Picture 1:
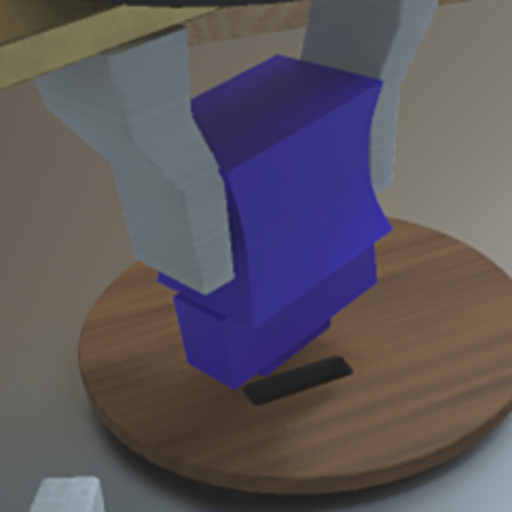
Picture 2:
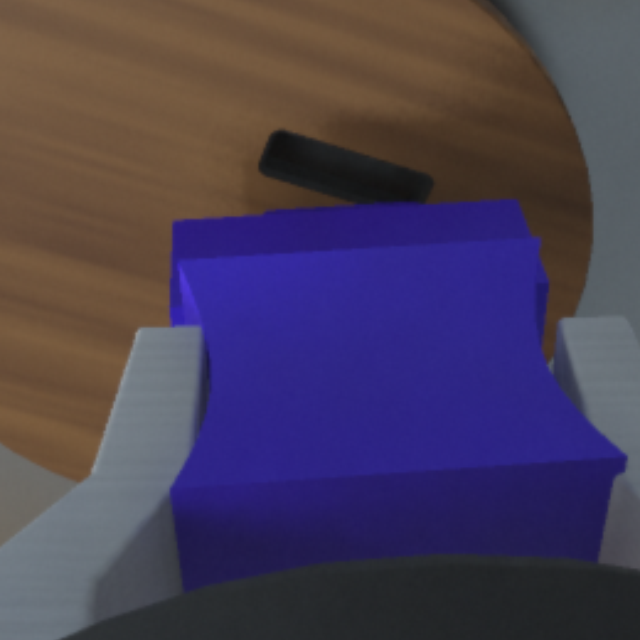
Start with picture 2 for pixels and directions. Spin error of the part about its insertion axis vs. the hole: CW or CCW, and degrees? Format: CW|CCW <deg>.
CCW 22
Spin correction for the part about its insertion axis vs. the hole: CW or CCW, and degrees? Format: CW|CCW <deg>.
CW 22
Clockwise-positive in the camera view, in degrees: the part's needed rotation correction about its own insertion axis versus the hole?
22°
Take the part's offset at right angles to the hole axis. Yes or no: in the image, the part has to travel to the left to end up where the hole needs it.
No
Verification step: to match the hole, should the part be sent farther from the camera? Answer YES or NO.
NO
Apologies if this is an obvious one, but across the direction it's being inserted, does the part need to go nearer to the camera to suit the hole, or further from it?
nearer
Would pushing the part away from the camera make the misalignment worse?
Yes
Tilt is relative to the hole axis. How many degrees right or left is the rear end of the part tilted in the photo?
4° right.
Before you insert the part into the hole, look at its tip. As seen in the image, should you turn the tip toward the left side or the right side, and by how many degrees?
The right side, 4 degrees
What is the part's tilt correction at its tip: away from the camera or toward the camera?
The tip needs 2° away from the camera.
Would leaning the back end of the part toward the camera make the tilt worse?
No
